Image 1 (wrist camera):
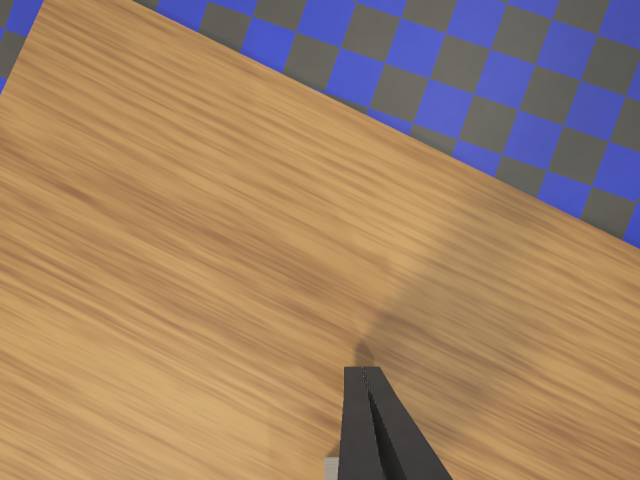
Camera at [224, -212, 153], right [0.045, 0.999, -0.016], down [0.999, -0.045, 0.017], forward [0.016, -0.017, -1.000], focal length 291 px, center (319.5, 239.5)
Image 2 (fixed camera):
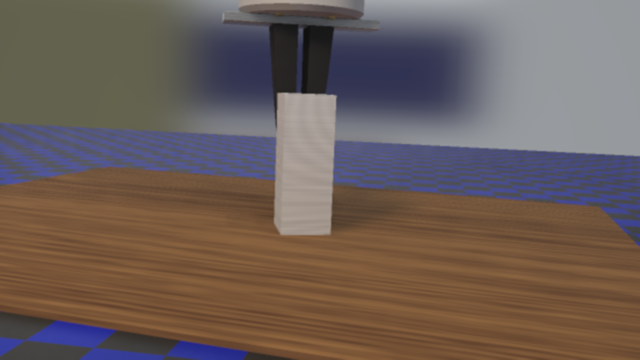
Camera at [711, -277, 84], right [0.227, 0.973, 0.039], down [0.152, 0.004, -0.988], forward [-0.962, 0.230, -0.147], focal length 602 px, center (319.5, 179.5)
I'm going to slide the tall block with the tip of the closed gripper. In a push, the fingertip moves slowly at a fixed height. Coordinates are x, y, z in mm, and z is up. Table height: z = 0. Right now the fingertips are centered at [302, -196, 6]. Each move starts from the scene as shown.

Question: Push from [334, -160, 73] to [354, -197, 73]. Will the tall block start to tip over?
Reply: Yes

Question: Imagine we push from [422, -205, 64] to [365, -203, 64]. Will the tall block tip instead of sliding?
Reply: Yes.
